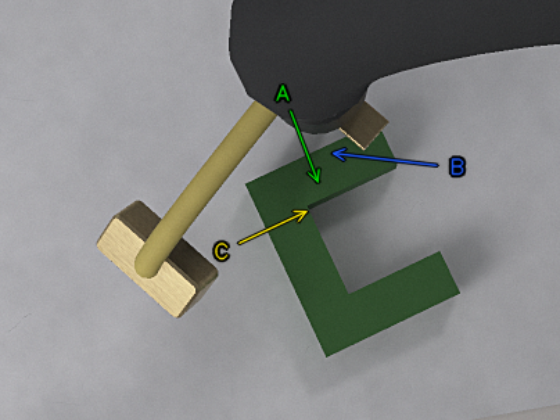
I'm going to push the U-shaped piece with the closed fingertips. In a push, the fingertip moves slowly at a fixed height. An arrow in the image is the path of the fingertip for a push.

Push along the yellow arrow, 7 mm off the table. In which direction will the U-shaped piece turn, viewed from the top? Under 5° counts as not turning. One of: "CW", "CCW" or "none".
CW
